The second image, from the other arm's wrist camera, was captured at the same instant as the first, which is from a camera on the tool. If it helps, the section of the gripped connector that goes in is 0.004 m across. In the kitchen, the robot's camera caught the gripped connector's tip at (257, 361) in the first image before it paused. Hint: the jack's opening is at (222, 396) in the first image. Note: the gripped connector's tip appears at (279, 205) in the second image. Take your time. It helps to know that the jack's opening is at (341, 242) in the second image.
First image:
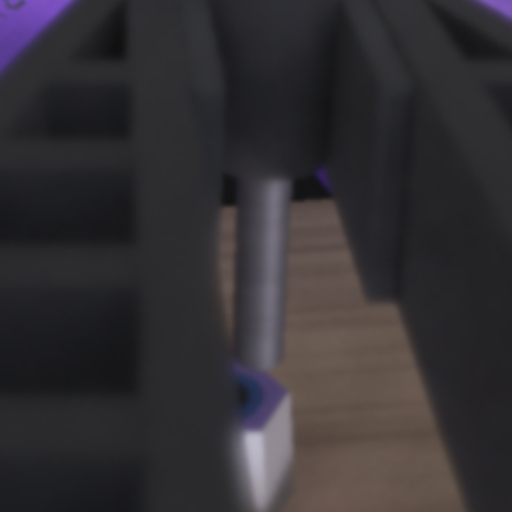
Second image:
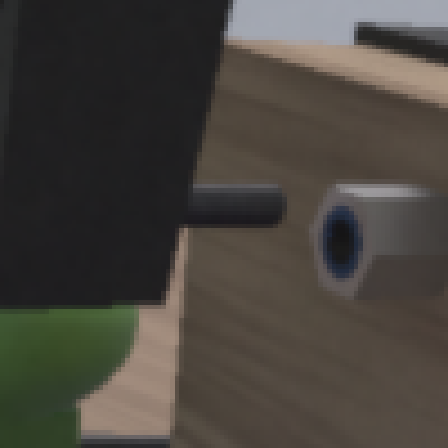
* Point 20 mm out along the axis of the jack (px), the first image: (206, 176)
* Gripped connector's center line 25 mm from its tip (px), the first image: (268, 63)
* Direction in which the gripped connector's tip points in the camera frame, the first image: [0.00, 0.95, 0.31]
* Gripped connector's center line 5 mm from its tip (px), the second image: (228, 205)
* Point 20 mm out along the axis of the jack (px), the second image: (143, 246)
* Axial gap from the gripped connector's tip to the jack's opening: 5.2 mm
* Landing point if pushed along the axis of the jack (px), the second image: (327, 204)
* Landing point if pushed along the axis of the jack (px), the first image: (260, 416)
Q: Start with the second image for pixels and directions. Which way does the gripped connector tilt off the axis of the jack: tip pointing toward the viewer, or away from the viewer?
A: Toward
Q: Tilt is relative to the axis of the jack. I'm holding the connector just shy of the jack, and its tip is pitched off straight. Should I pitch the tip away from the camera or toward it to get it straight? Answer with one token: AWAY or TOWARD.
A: AWAY
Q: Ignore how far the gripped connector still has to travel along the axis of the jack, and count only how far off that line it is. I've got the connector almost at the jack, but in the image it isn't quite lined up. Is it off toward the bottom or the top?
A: top
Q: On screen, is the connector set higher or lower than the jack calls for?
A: higher
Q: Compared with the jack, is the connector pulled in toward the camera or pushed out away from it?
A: Pushed out
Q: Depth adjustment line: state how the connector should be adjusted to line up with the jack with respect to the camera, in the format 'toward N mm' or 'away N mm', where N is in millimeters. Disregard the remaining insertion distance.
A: toward 2.1 mm
